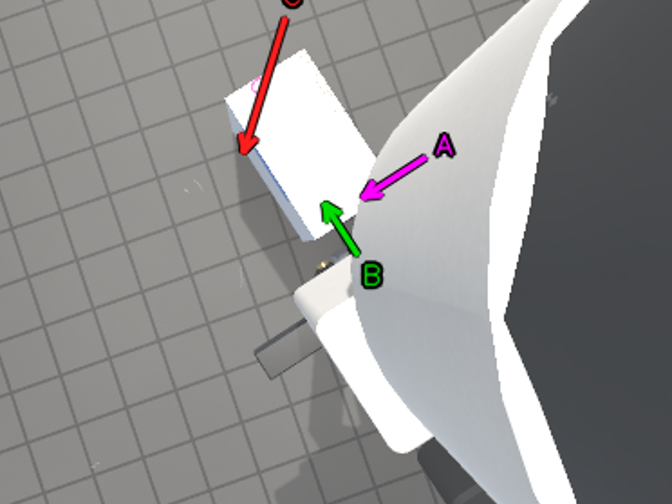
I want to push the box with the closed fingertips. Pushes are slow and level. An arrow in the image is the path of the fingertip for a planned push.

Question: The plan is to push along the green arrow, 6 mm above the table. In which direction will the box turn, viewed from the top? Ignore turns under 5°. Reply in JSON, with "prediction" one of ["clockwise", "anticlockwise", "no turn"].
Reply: {"prediction": "no turn"}
